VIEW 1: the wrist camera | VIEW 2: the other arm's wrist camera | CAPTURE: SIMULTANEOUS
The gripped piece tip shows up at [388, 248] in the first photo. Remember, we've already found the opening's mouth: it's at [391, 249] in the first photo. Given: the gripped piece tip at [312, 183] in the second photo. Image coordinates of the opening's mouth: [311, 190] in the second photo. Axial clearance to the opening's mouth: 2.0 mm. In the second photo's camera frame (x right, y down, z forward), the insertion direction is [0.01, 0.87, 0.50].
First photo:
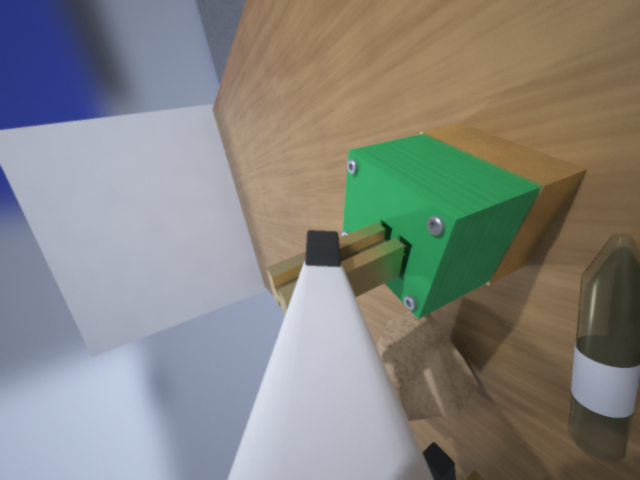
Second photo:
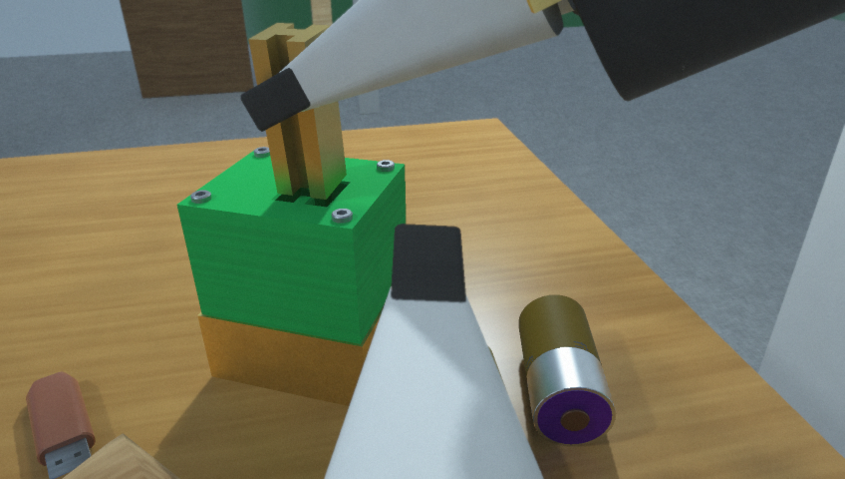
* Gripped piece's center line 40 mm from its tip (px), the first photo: [302, 287]
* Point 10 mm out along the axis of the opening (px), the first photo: [372, 257]
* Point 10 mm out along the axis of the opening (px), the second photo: [309, 162]
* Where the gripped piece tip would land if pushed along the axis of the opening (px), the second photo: [313, 189]
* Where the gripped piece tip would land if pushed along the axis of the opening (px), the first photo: [391, 247]

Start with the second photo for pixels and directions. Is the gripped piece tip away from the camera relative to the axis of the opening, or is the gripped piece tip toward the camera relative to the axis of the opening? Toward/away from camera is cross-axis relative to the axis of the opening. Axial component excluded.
Away

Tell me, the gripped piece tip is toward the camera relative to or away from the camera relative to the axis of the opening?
Away

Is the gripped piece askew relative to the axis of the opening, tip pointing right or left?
Right

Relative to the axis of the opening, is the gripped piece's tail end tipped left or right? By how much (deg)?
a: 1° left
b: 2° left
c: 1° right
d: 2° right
b

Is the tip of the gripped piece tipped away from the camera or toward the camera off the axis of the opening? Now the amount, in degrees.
Away, 4°

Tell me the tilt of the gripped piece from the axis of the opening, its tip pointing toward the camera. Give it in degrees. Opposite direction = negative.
-4

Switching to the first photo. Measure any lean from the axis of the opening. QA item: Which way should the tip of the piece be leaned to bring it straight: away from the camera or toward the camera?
The tip should be leaned 4° away from the camera.

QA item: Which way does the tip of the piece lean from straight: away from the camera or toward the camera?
The tip leans 4° toward the camera.
